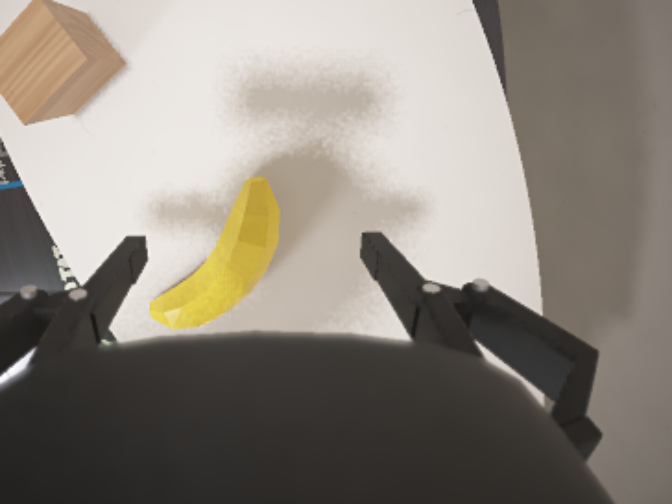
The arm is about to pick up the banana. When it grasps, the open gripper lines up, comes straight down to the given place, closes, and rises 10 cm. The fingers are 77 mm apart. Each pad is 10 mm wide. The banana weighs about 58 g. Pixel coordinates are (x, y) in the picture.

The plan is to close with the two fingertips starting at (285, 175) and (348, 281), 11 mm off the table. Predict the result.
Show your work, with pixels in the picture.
Way in: clear.
Between the pads: nothing. They close 8 mm to the side of it.
Answer: The fingers miss it, and close on air.
